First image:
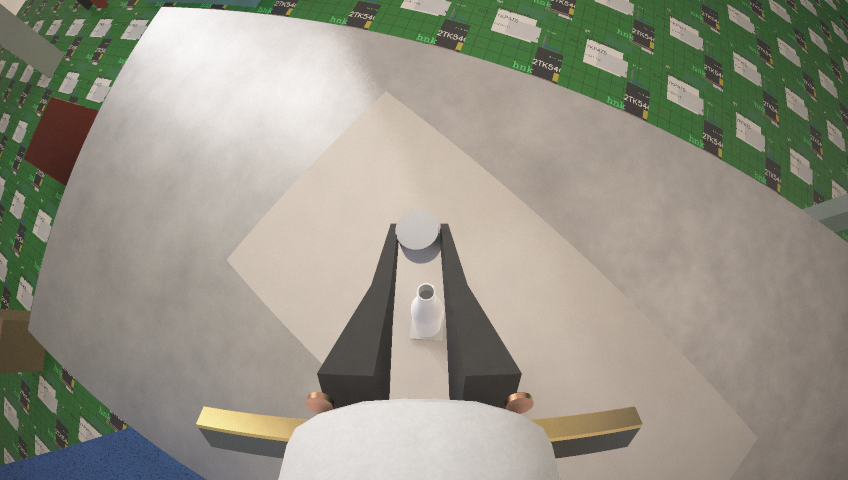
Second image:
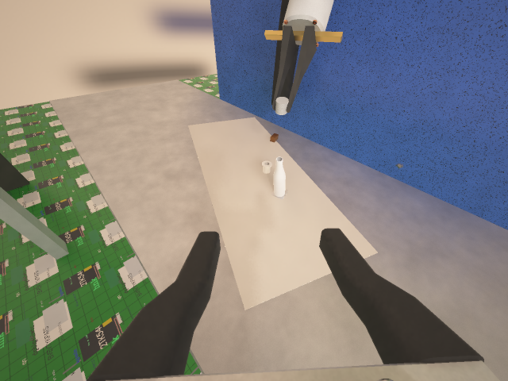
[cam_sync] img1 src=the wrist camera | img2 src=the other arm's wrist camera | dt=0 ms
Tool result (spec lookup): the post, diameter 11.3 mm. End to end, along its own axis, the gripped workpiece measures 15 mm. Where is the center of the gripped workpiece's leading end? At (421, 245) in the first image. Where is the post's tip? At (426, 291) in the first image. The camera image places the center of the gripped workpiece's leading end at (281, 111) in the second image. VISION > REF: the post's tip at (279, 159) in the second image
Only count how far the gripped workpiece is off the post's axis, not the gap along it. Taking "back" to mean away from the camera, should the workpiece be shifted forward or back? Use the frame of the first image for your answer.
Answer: back

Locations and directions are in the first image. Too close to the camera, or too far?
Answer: Too close.

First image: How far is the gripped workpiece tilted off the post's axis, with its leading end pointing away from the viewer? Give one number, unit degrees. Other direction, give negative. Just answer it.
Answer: +1
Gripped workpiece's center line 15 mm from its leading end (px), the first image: (417, 229)
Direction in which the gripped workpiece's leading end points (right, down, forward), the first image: [0.11, 0.39, 0.92]
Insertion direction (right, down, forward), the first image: [0.03, 0.41, 0.91]
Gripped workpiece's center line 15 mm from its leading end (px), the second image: (282, 100)
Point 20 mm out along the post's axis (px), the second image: (279, 150)
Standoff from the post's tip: 83 mm
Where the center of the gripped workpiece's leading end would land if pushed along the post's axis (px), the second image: (281, 157)
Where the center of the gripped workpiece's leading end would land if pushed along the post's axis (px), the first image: (424, 300)
